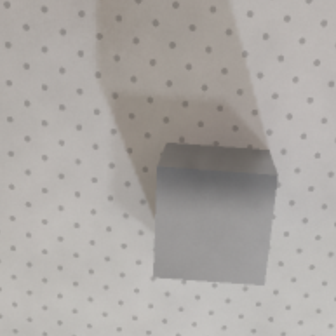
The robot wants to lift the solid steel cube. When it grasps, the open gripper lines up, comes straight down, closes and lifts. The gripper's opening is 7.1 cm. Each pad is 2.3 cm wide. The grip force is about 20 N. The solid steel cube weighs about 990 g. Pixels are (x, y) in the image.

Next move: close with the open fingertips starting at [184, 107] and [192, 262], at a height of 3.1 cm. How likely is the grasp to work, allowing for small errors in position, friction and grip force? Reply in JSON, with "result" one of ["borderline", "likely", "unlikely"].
{"result": "borderline"}
